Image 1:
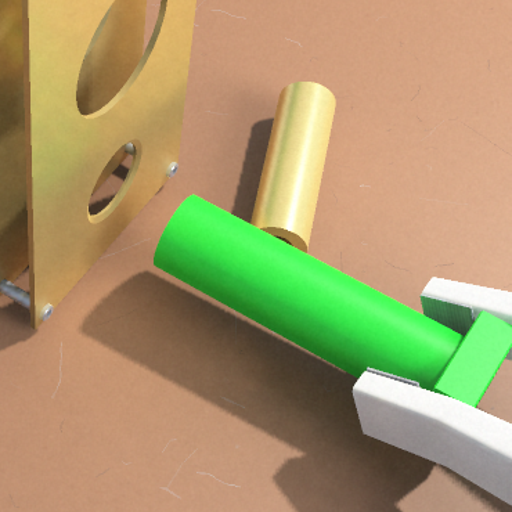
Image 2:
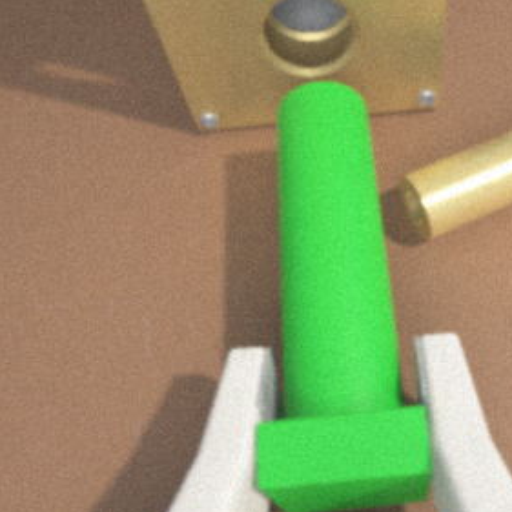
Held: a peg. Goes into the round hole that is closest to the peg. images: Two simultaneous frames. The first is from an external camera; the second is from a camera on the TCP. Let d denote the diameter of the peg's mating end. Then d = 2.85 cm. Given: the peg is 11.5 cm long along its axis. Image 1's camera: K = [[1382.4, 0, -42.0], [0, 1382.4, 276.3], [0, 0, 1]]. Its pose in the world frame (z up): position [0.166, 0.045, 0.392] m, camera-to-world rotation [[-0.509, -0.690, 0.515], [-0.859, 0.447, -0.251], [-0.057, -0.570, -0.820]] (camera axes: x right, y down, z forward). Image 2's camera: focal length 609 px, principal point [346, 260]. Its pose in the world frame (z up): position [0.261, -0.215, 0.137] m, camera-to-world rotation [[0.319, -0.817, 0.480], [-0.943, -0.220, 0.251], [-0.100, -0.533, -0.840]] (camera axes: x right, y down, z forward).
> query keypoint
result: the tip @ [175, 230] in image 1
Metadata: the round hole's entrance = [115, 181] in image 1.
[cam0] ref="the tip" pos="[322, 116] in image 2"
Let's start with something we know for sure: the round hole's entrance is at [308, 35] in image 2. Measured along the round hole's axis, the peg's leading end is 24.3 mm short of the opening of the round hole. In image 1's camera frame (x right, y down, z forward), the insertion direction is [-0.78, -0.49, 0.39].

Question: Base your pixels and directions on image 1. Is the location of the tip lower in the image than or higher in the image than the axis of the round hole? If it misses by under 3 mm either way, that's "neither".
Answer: lower

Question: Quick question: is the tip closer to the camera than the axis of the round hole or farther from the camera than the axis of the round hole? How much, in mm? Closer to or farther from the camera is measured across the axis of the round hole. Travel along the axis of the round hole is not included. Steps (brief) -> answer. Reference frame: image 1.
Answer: Image 1: tip at [175, 230], round hole at [115, 181]
Image 2: tip at [322, 116], round hole at [308, 35]
Let g be the gap along the axis, d the offset away from image 1's camera, and s the offset downward in image 1
s ≈ 4.7 mm
In image 1 it looks 26.8 mm out along the axis: 0.94 g + 0.33 d = 26.8
In image 2 it looks 4.2 mm across the axis (right is positive): 0.67 d - 0.74 s = 4.2
Solving: g = 24.5 mm, d = 11.5 mm
So: farther, 11.5 mm

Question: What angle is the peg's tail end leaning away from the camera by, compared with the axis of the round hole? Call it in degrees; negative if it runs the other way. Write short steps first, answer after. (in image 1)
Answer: If it were straight, the peg would be seen about 74° from end-on
It's seen about 76° from end-on
Its tail end leans 76 - 74 = 2° farther from the camera, so its tip points closer to the camera
So: 2

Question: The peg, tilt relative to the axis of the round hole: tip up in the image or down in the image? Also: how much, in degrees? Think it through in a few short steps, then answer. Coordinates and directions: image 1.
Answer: Tip at [175, 230]
50 mm back along its center line: [302, 299]
If it were straight, that would be at [300, 300]
The difference has a component of 2.3 px up in the image
At about 2.98 px/mm, that's 2.3 / 2.98 = 0.8 mm
Its tail end leans asin(0.8 / 50) = 1° that way, so its tip points down in the image
So: down, 1°

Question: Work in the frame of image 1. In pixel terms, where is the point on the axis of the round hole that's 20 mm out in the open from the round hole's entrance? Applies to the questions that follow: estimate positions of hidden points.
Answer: [163, 208]

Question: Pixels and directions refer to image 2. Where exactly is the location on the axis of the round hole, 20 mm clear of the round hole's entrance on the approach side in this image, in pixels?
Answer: [308, 77]

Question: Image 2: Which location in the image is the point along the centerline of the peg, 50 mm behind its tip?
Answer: [332, 248]

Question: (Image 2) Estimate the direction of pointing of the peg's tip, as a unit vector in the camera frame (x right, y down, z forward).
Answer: [-0.08, -0.85, 0.52]

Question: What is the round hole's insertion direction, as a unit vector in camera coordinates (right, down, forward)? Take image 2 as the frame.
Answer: [-0.04, -0.84, 0.54]

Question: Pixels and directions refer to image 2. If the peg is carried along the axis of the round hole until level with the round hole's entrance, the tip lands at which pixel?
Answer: [321, 64]

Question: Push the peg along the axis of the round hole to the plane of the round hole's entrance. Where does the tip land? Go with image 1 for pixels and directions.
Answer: [117, 198]
